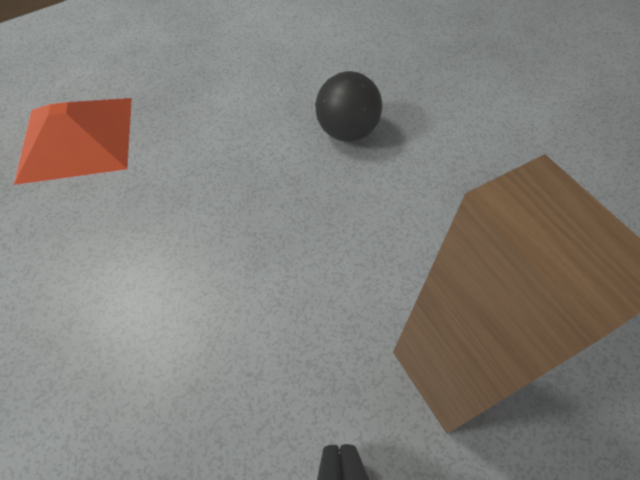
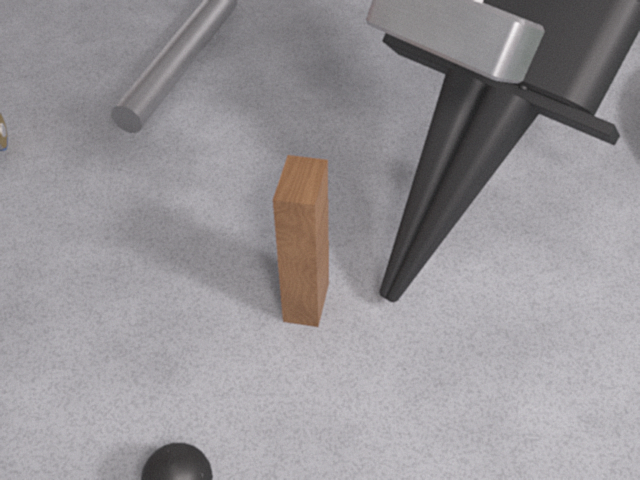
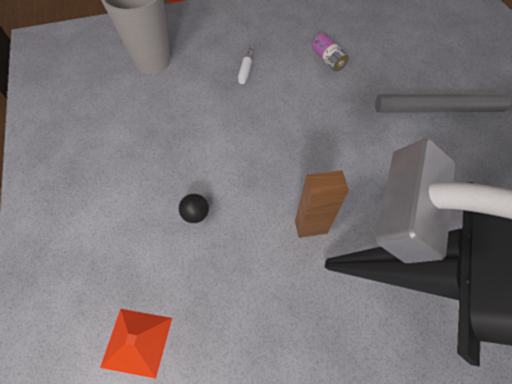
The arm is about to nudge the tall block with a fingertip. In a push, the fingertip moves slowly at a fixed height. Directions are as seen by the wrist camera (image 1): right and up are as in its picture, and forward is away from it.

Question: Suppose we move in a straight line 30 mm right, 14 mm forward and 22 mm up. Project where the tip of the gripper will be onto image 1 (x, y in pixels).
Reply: [427, 364]

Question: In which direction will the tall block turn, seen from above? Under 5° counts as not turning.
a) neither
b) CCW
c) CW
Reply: c
